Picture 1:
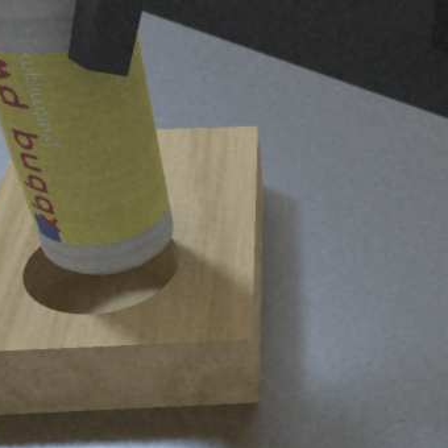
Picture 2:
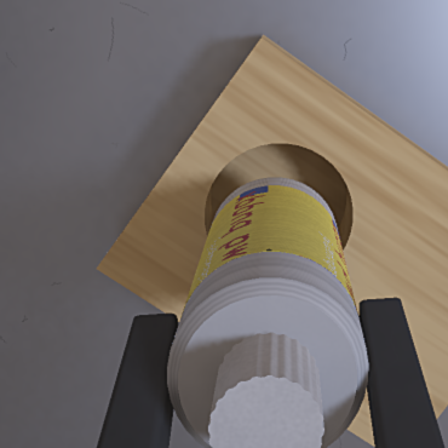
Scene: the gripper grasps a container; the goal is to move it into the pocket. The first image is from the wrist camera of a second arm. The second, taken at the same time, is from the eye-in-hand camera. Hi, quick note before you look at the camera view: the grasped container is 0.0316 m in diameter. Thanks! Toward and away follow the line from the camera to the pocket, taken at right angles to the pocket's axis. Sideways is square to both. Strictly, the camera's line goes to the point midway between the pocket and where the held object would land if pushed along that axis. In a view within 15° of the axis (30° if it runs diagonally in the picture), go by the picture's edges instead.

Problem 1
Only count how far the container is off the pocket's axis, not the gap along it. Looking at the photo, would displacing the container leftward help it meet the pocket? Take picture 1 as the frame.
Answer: Yes

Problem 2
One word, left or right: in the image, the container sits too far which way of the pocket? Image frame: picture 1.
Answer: right
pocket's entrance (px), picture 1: (102, 264)
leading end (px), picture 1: (110, 239)
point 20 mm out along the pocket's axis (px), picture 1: (82, 194)
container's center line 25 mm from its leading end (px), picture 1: (85, 146)
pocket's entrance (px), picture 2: (279, 216)
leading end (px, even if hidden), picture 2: (274, 236)
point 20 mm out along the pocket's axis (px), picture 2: (279, 242)
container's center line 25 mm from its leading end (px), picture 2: (272, 276)
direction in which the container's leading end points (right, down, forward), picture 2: [-0.06, -0.12, 0.99]
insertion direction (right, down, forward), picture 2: [-0.07, -0.11, 0.99]
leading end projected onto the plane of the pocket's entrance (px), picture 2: (274, 228)
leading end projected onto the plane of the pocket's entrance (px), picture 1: (116, 261)
